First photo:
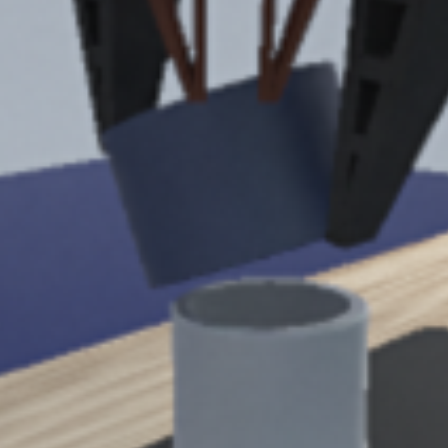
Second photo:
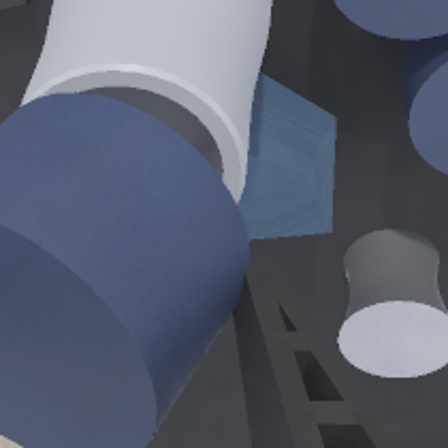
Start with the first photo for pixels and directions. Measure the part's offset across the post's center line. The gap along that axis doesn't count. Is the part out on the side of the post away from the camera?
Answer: No
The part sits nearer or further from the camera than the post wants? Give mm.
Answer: Nearer, 1.5 mm.
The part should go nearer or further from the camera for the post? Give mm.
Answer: Further, 1.5 mm.
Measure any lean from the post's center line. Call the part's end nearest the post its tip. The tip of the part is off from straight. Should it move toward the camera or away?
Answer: away
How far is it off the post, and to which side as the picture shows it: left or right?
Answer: 1.2 mm to the left
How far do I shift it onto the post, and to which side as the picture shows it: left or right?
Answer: 1.2 mm to the right
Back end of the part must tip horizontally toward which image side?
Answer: Right
